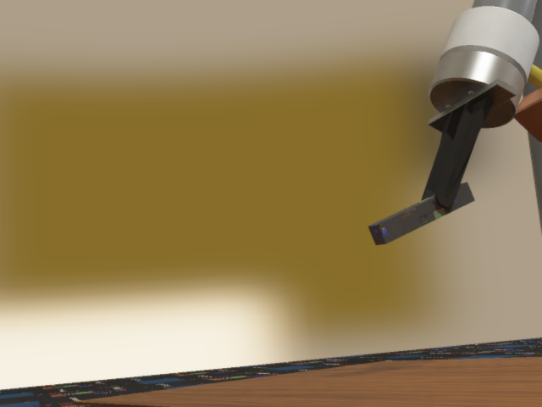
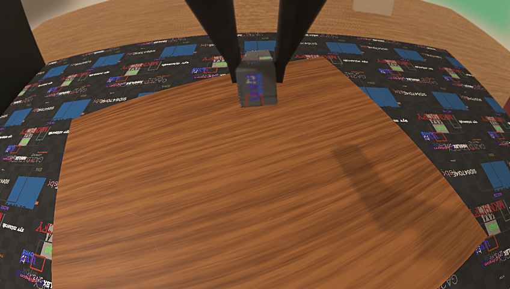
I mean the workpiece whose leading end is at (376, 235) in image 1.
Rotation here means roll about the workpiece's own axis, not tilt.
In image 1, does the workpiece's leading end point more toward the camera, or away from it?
Toward
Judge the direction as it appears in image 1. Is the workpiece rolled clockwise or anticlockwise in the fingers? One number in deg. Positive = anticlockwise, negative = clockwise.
-5
